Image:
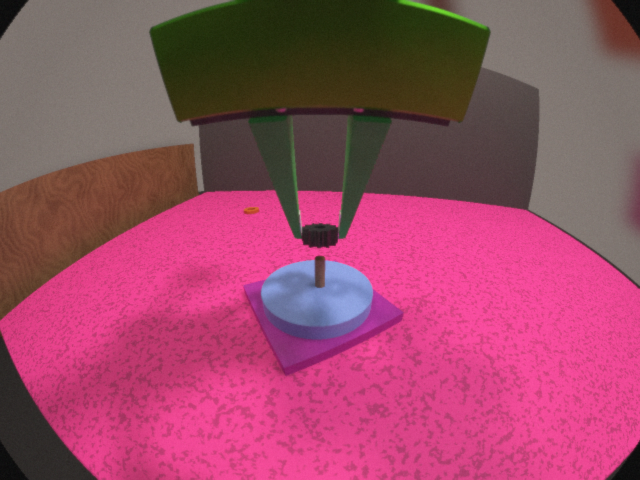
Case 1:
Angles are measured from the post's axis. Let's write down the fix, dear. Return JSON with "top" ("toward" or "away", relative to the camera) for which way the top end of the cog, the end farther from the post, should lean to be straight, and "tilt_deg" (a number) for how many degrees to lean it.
{"top": "toward", "tilt_deg": 6}
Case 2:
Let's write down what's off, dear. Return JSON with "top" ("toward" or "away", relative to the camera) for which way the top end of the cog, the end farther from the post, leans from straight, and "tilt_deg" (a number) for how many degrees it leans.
{"top": "away", "tilt_deg": 6}
